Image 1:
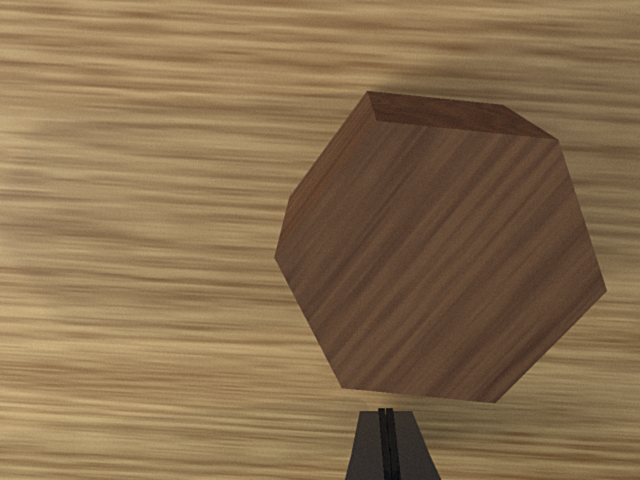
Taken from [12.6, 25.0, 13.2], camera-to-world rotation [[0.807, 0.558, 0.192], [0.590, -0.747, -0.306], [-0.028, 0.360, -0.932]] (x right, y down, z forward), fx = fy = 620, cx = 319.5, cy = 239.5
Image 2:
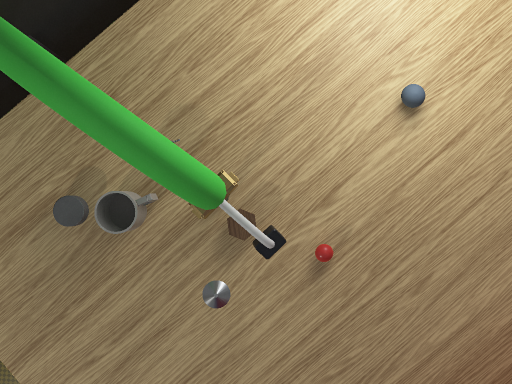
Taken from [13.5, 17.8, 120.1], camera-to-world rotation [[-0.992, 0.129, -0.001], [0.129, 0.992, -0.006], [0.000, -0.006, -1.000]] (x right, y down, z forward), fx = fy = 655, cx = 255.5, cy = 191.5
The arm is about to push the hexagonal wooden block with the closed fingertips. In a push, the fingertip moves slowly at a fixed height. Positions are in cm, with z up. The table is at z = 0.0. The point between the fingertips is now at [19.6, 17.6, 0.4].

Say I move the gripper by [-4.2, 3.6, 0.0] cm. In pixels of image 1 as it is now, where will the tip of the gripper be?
[333, 232]

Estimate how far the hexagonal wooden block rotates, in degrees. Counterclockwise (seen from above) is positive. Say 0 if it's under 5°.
-29
